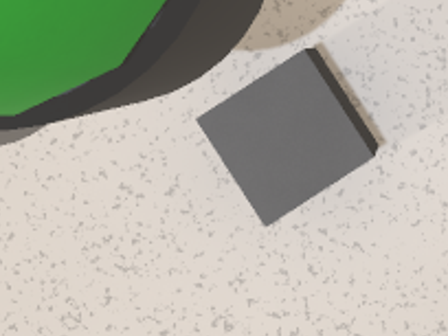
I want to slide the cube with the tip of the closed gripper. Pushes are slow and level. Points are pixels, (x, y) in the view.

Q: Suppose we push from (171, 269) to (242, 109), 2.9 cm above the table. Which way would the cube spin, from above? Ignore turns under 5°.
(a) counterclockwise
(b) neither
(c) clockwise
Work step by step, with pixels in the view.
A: In the view, it goes mostly up.
The center of mass is at (291, 132). Projected to the push's height, it's at (287, 136).
The push's line passes left of the center of mass.
Pushing up, left of the center of mass, turns it clockwise.
Answer: c
